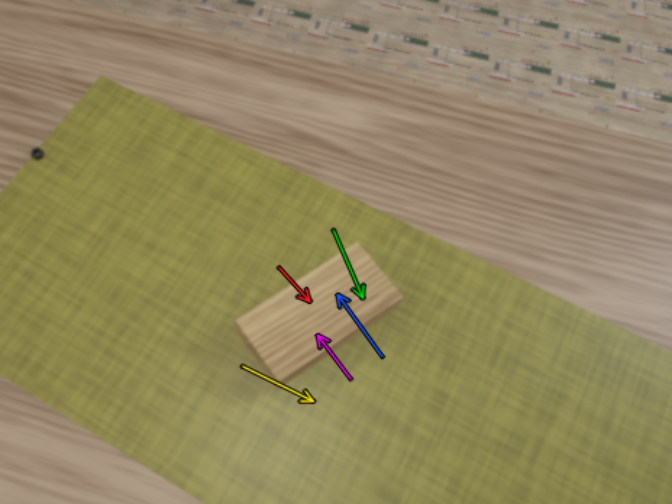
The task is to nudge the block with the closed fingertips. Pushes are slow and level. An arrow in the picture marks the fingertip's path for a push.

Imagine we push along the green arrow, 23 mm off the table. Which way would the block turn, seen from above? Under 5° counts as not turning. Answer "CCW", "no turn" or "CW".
CW
